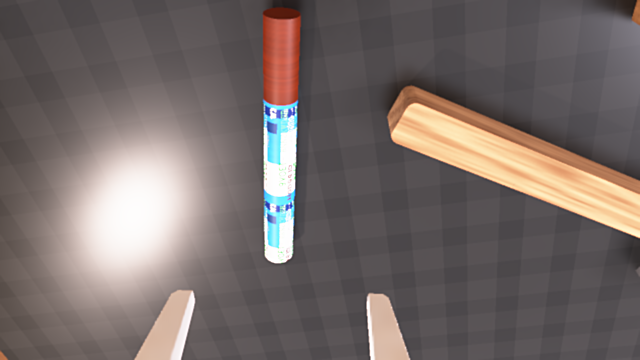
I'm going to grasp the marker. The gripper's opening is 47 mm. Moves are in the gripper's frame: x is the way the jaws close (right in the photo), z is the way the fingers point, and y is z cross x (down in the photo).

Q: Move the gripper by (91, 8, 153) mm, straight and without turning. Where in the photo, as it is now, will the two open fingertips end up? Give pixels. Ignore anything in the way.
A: (430, 86) and (520, 88)

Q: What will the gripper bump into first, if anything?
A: The hammer

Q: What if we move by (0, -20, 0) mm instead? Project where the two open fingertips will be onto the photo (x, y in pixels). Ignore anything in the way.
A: (183, 240) and (373, 244)

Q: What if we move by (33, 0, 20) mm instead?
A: (315, 247) and (471, 250)

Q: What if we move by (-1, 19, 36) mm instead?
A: (219, 255) and (353, 258)

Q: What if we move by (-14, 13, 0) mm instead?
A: (151, 327) and (316, 330)

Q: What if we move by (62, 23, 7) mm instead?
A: (409, 332) and (562, 335)

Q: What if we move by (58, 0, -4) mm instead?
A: (411, 313) and (589, 316)
